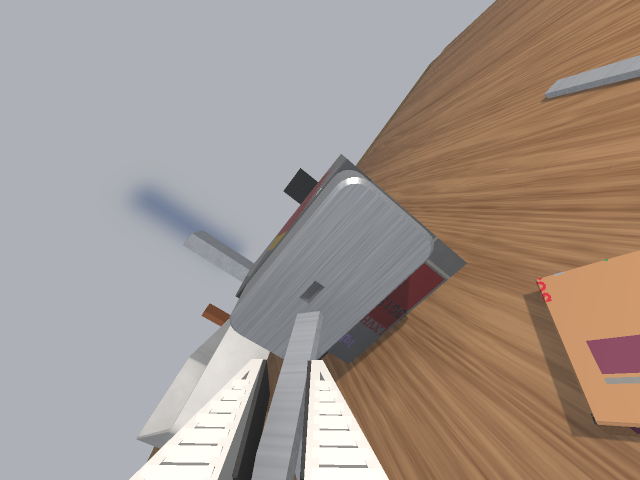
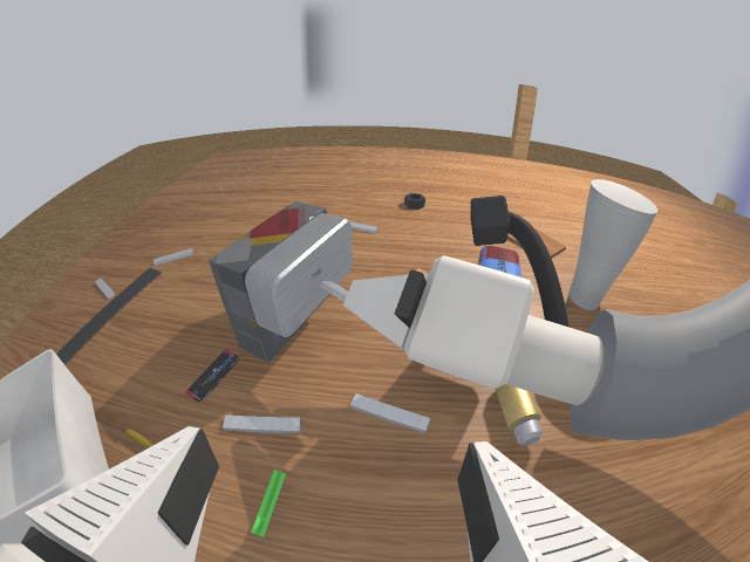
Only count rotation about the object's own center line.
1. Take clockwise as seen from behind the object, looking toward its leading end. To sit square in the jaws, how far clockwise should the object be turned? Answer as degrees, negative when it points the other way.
22
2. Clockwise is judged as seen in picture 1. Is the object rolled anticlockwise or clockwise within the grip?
Anticlockwise
